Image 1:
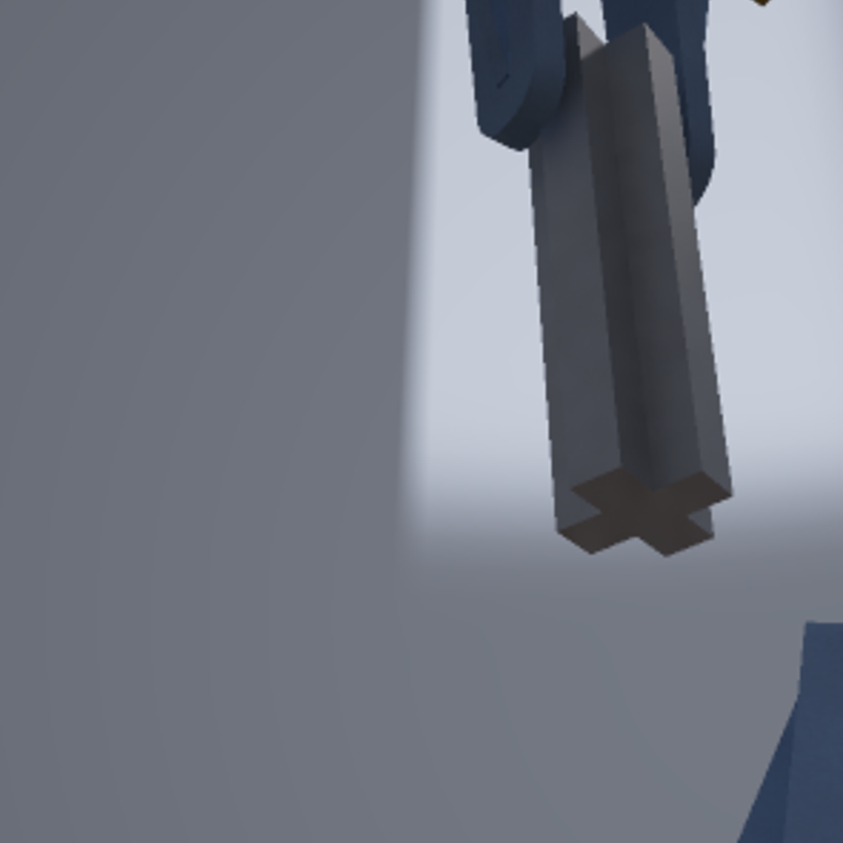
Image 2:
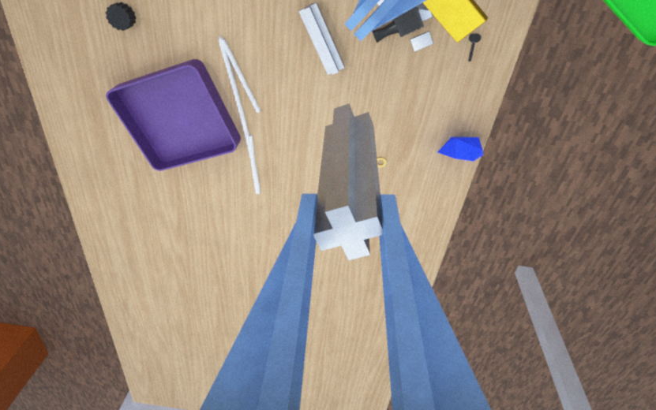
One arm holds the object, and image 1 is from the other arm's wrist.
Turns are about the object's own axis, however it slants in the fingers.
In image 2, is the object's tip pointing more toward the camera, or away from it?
away
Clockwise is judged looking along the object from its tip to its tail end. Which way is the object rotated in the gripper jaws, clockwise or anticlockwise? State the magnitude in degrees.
clockwise, 20 degrees
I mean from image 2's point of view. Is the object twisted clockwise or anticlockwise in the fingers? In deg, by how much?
anticlockwise, 20 degrees
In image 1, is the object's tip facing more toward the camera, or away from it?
toward
